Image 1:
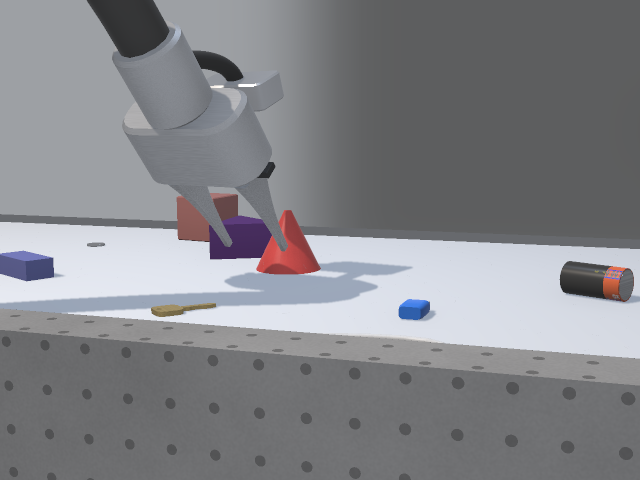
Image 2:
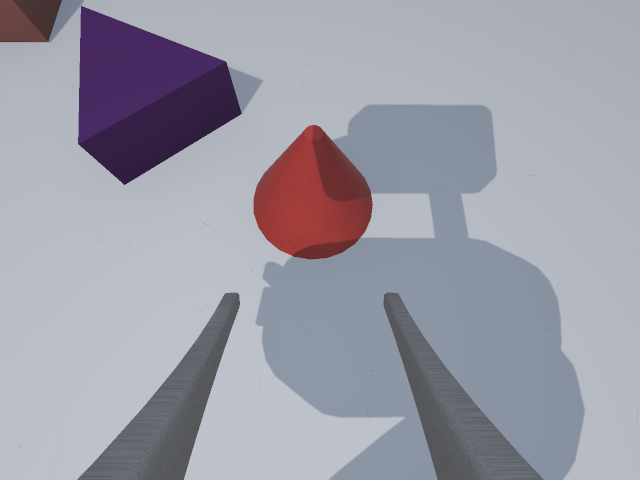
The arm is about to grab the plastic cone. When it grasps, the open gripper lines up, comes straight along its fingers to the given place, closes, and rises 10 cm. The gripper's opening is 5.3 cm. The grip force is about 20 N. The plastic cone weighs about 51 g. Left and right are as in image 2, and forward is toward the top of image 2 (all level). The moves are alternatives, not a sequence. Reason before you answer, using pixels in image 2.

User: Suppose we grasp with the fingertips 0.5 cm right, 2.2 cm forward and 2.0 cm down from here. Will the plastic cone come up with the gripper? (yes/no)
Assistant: Open fingertips: (263, 255) and (382, 255)
Their height above the table: 0.8 cm
Way in: clear.
Between the pads: nothing. They close 0.3 cm short of it.
Answer: no

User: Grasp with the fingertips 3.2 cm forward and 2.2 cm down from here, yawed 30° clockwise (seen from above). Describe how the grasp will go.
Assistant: Open fingertips: (265, 210) and (364, 264)
Their height above the table: 0.6 cm
Way in: a finger hits the plastic cone at (263, 207).
Answer: A finger hits the plastic cone on the way in.
